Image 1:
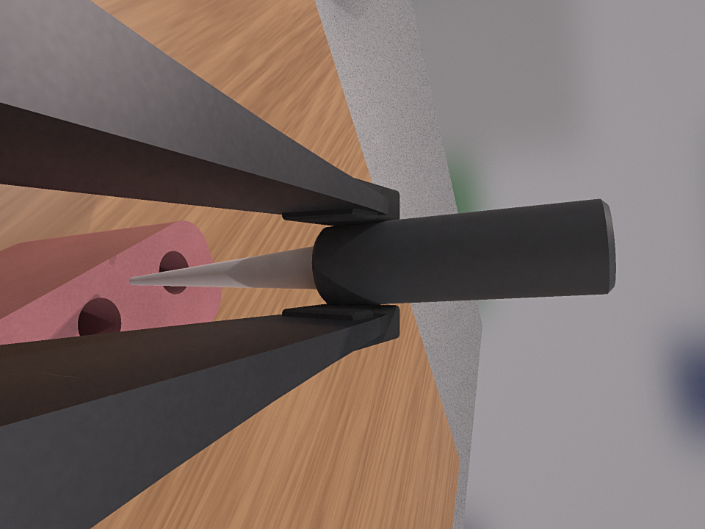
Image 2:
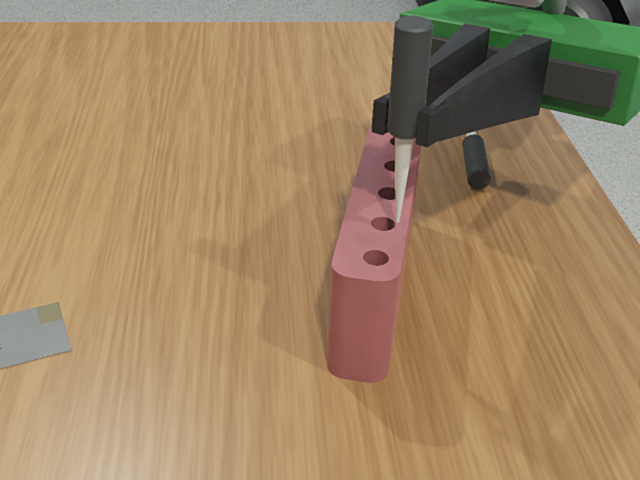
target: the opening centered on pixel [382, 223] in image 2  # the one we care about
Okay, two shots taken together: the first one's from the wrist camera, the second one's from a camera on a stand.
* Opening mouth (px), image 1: [100, 323]
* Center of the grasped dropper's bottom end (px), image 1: [132, 281]
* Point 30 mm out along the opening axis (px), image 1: [206, 319]
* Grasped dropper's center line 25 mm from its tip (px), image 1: [223, 274]
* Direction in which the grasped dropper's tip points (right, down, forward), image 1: [-0.93, 0.07, 0.35]
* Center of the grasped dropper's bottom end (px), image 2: [397, 221]
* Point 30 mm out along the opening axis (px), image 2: [387, 171]
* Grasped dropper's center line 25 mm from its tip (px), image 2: [401, 177]
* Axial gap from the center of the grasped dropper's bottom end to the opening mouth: 7 mm
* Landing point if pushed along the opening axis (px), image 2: [396, 233]
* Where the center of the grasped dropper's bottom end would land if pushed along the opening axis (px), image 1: [109, 283]

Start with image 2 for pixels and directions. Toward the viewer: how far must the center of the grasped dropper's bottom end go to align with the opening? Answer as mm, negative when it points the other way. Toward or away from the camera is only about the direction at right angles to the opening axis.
-7

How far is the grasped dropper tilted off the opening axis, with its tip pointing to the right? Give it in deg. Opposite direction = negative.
1.1

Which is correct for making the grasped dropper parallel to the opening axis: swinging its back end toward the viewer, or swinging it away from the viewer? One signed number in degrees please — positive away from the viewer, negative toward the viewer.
1.3

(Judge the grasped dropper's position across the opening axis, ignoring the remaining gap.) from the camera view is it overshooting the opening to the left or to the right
to the right

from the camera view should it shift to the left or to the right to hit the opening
to the left
